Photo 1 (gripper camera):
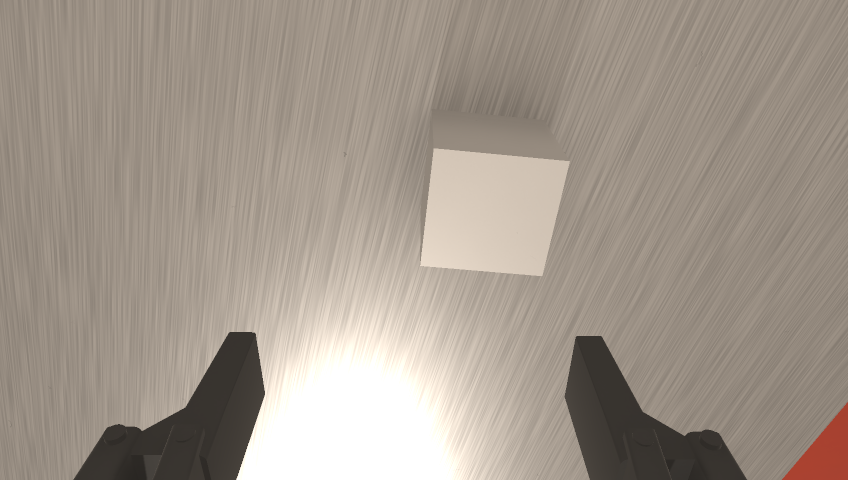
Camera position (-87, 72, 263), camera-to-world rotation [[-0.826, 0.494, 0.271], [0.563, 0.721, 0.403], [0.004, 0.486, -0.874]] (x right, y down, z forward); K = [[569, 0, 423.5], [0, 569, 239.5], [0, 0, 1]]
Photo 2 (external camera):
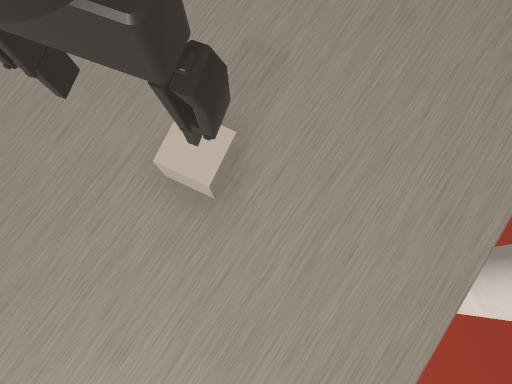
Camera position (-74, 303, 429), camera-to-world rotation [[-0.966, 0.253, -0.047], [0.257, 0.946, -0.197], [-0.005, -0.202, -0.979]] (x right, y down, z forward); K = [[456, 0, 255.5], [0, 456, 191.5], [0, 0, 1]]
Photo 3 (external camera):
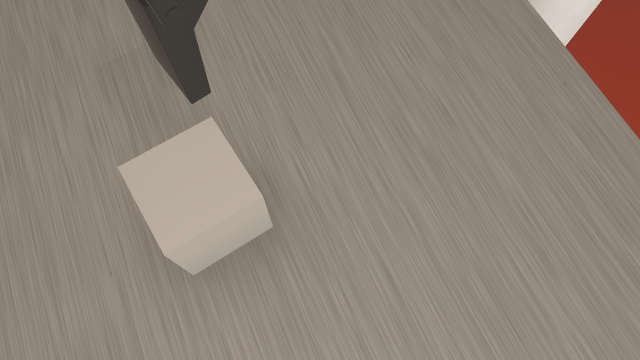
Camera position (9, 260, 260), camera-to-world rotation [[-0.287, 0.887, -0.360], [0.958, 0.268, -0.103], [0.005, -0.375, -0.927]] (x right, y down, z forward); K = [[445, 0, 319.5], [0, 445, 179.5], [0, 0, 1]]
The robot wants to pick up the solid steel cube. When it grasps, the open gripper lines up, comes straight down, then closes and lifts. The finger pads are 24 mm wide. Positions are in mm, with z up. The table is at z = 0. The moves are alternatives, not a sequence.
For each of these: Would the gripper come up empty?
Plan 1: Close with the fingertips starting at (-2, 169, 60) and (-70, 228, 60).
Yes.
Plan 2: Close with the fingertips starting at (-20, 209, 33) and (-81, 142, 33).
No.
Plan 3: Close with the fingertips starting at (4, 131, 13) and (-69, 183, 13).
Yes.
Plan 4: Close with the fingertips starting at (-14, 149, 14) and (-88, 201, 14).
No.
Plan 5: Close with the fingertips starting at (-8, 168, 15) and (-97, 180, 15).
No.
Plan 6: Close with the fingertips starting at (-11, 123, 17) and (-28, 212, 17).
Yes.
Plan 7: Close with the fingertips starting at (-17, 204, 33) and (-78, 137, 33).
No.
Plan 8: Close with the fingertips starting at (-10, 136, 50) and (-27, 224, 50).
Yes.
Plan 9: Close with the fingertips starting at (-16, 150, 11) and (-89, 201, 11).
No.
